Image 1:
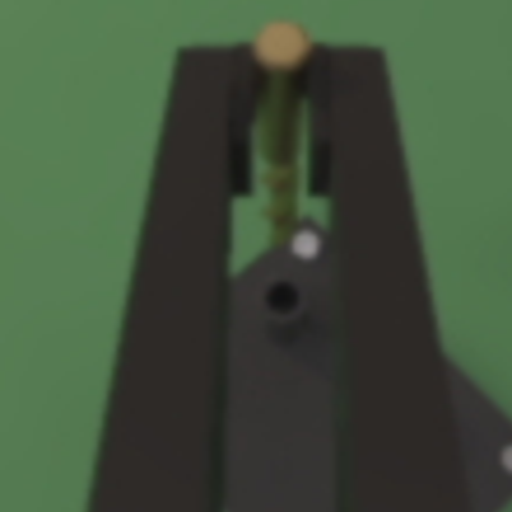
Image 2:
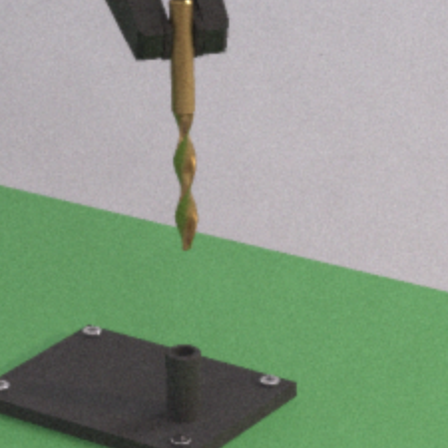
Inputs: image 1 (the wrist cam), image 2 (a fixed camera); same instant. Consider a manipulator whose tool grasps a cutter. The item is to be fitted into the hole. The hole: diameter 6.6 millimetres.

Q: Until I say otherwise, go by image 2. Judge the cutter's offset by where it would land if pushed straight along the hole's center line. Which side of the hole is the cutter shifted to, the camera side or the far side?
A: The camera side, 2.4 mm.
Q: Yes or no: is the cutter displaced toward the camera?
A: Yes
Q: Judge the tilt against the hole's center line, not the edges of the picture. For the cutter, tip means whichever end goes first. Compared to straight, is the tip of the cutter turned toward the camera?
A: Yes
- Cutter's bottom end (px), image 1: (278, 230)
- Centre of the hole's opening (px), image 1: (283, 297)
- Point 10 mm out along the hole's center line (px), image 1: (283, 283)
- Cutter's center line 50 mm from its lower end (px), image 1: (280, 112)
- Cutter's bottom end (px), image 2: (187, 246)
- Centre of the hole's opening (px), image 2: (183, 351)
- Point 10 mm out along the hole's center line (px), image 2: (182, 318)
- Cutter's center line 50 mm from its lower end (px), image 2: (182, 70)
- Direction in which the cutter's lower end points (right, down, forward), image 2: [0.05, 0.90, 0.43]
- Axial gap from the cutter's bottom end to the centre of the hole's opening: 32.6 mm
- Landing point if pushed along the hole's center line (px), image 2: (188, 354)
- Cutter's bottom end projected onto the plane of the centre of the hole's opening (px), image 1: (279, 284)
